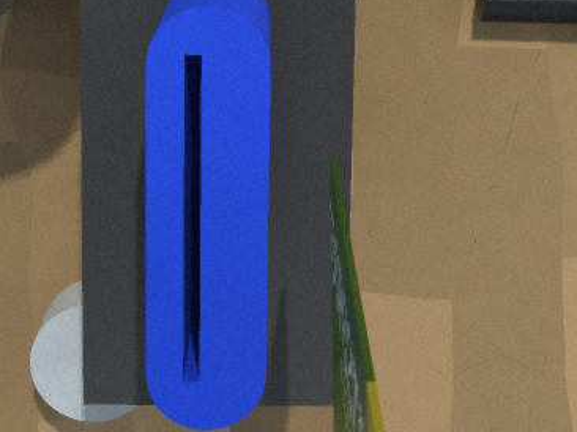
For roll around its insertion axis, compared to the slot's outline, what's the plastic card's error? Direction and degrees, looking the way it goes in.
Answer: Counterclockwise 2°
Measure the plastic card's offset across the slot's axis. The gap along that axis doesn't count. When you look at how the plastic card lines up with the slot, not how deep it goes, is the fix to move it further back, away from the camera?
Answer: No
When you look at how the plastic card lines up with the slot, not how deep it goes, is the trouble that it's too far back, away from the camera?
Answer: Yes
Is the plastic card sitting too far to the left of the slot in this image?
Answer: No
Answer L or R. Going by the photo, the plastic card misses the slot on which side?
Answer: R
